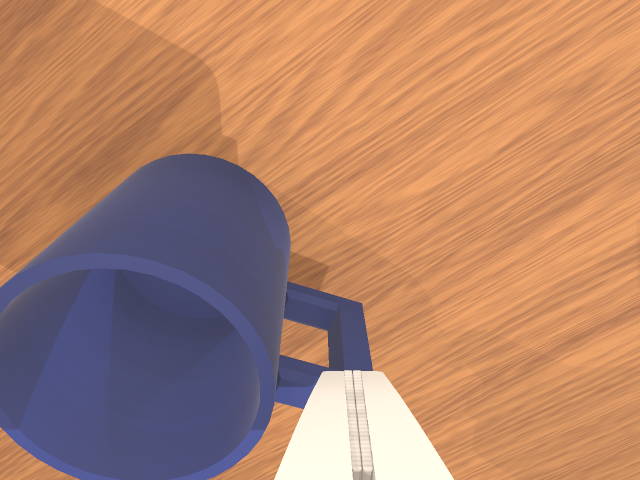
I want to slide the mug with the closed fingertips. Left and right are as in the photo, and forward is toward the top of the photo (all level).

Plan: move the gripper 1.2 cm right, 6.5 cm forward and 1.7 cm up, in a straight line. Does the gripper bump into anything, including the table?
No

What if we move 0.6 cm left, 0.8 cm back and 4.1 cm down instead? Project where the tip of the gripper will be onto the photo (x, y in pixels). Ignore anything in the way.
(326, 314)
